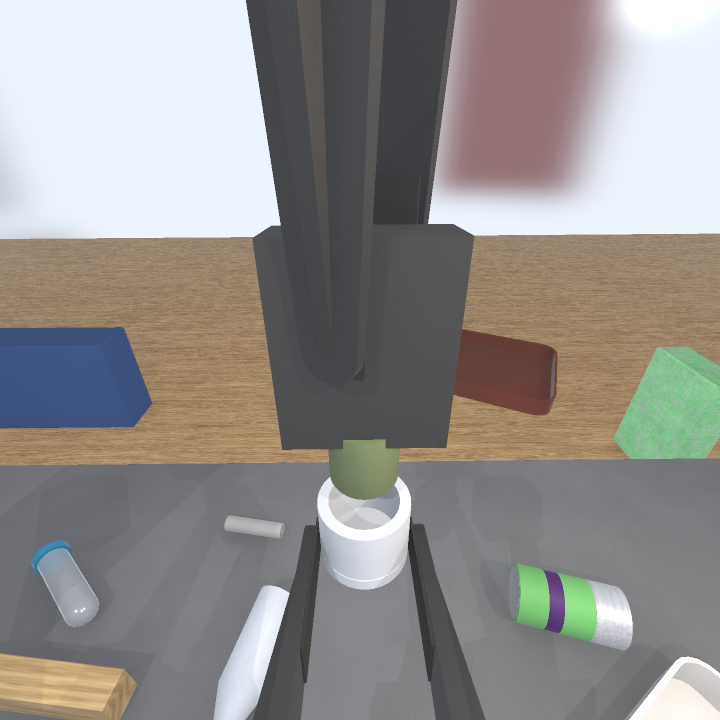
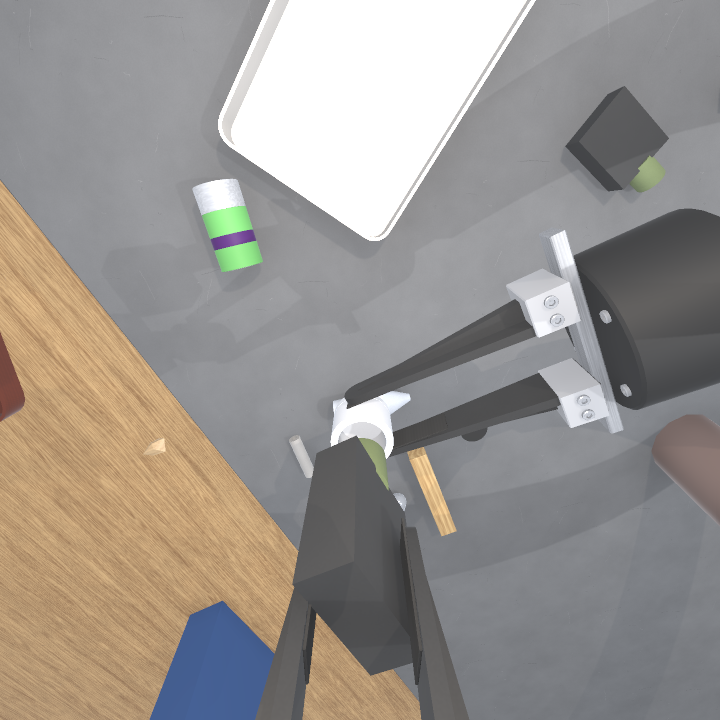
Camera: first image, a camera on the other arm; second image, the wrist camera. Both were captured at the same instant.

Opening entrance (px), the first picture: [364, 498]
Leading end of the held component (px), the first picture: [364, 473]
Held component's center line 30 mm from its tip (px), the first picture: [363, 391]
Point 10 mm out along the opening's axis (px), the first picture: [364, 475]
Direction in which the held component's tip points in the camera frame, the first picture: [0.01, 0.89, 0.47]
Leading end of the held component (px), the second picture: [362, 456]
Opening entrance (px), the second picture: [362, 442]
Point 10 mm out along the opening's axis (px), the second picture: [362, 455]
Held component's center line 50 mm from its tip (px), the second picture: [362, 554]
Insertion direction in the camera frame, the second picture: [0.00, -0.38, 0.93]
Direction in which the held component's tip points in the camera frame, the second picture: [0.00, -0.38, 0.93]
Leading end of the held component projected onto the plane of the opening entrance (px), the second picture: [362, 442]
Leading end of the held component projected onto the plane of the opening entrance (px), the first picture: [364, 498]
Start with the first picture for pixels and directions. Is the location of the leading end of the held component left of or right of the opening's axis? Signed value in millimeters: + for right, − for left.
0
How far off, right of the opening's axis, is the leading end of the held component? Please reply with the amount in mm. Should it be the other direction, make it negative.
0
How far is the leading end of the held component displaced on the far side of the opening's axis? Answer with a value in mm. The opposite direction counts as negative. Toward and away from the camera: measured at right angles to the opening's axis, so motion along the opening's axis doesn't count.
0
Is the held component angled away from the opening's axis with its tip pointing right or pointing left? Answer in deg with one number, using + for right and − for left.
0
